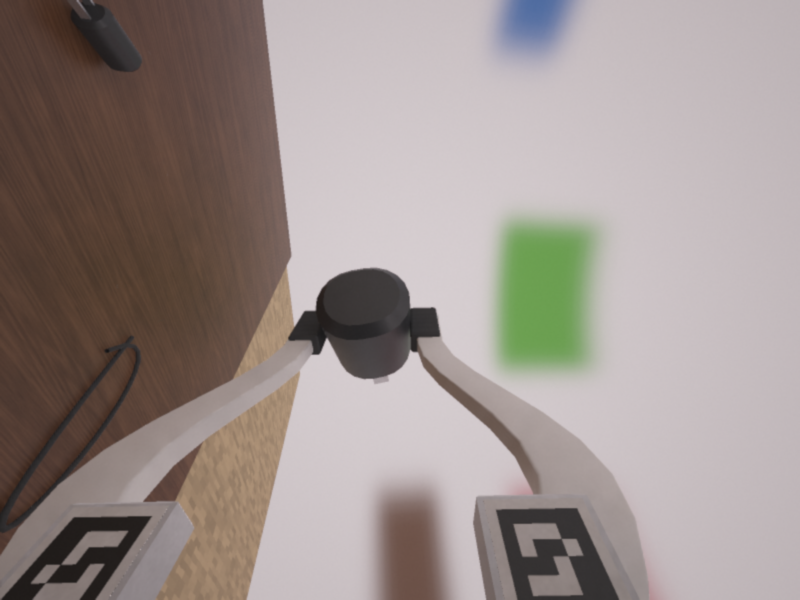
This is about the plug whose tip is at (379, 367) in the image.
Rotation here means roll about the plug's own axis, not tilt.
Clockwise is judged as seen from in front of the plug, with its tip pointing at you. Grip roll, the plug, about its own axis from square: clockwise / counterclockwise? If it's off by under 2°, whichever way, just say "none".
Clockwise
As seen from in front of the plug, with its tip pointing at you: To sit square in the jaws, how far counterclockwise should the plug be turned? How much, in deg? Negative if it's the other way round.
11
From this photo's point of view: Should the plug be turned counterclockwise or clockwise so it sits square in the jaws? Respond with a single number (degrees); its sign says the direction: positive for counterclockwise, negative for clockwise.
-11
